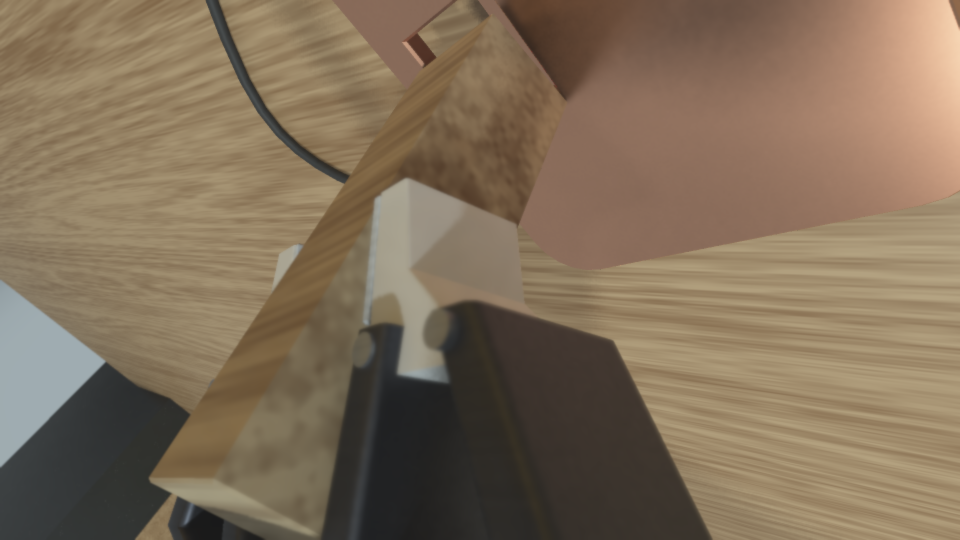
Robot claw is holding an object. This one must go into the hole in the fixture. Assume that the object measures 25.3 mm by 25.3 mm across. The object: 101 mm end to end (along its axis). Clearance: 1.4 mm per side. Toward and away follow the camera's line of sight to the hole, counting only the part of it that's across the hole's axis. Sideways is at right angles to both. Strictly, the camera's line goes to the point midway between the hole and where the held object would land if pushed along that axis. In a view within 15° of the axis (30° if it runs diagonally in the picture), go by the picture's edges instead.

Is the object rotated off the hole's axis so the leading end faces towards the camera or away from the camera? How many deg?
away, 5 deg
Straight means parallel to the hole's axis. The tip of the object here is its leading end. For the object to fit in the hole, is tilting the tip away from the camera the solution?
No
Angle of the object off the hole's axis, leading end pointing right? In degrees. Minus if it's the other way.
-7
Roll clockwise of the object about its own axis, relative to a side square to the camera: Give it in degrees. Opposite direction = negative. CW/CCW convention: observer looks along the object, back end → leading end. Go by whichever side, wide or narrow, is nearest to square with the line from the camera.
23
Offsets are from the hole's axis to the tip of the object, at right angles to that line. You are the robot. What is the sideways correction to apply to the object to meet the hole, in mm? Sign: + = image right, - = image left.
-5.2 mm
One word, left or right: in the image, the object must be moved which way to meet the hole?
left
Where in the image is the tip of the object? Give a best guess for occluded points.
(492, 85)
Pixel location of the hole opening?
(478, 66)
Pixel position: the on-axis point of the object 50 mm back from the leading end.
(407, 244)
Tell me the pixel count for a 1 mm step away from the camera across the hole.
3.3
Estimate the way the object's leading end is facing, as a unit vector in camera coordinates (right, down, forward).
[0.32, -0.76, 0.57]
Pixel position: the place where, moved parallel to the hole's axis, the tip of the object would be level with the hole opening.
(497, 79)
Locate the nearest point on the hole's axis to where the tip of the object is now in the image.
(473, 72)
